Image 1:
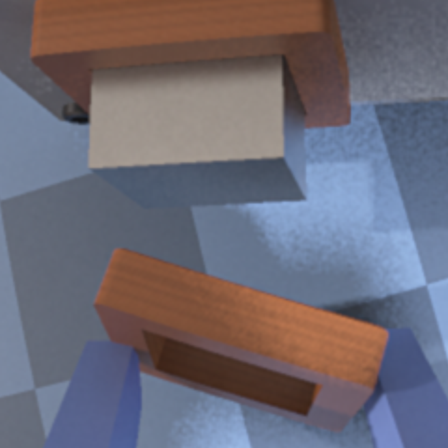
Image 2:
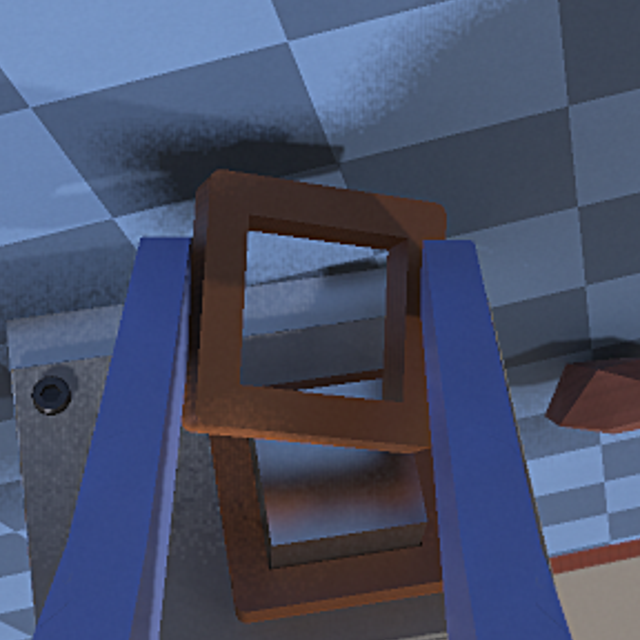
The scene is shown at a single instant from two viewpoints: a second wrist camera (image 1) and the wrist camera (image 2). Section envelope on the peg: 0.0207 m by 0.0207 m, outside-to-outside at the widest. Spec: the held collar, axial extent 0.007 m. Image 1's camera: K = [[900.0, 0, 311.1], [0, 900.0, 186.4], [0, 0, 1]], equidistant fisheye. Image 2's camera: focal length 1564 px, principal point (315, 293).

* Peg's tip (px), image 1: (205, 185)
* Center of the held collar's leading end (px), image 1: (247, 325)
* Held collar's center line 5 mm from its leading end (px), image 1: (235, 362)
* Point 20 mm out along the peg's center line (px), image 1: (207, 363)
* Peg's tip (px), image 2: (336, 458)
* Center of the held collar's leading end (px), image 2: (307, 319)
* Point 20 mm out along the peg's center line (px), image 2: (344, 406)
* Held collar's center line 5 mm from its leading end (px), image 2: (321, 312)
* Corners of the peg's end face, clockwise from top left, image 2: (248, 398), (398, 376), (427, 521), (271, 545)
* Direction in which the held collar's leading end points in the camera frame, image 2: [-0.34, 0.21, 0.92]
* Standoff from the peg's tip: 14.8 mm
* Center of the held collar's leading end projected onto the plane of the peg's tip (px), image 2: (304, 362)
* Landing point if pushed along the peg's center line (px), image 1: (245, 210)
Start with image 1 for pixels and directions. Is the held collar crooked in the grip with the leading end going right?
Yes
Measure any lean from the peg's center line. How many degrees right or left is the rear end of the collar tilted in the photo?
18.4° left.
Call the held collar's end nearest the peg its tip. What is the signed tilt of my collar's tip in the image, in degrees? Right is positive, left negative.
18.4°
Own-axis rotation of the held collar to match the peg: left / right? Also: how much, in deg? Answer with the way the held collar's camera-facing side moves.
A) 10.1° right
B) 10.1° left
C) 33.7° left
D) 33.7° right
B
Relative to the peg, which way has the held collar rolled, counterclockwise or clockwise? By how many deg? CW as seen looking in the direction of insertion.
Clockwise, 10.1°
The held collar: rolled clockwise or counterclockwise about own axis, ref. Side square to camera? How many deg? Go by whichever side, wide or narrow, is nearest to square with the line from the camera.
Counterclockwise, 3.3°
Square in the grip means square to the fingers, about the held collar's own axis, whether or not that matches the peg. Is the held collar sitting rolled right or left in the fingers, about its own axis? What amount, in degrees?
Right, 2.2°
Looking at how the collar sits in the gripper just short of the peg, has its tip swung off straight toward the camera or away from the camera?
Its tip has swung 10.8° away from the camera.
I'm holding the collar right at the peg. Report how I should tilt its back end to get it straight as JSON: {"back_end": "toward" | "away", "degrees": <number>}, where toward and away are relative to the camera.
{"back_end": "away", "degrees": 10.8}
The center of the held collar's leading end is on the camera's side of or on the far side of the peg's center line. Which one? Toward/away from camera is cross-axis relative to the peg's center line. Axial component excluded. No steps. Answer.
Far side
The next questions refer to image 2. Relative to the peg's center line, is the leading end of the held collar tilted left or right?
Left
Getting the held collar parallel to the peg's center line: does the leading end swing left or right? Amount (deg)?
Right, 19.1°
